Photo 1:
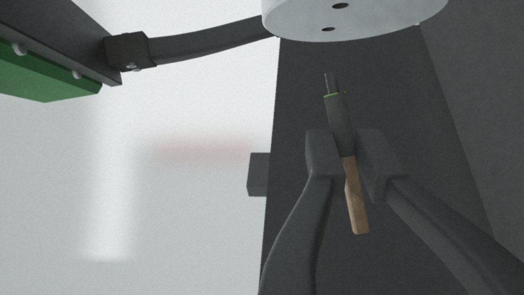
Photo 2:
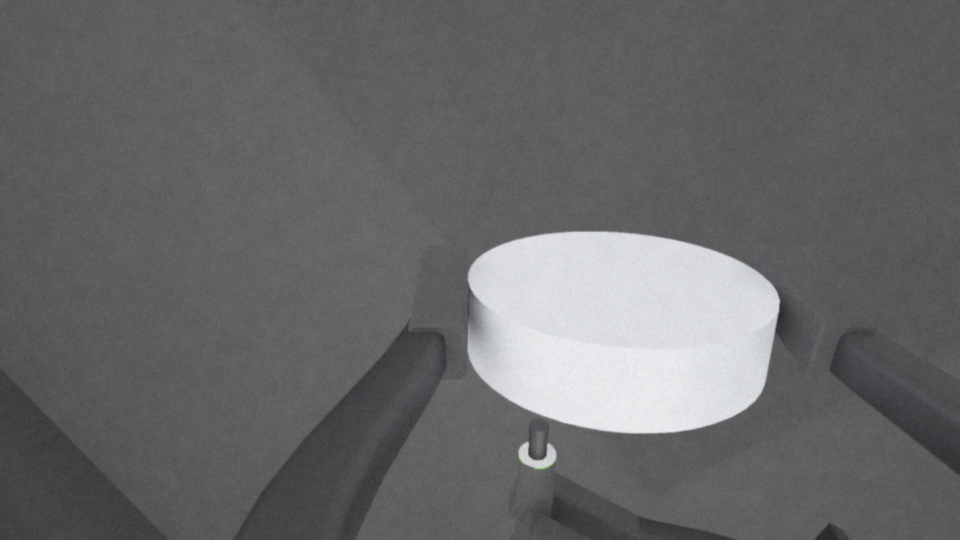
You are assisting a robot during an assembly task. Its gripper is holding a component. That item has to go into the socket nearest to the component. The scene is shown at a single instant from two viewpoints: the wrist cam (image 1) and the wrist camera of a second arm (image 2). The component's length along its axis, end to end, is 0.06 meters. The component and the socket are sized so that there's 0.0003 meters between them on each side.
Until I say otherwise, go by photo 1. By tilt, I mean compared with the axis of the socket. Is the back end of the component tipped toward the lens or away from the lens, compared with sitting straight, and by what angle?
Away from the lens, 1.7°

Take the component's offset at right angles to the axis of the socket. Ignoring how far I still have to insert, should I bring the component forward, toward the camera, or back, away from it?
I should bring it forward.

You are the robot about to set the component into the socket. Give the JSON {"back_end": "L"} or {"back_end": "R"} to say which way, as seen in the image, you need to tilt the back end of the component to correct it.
{"back_end": "L"}

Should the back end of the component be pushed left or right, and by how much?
Left, 7.9°
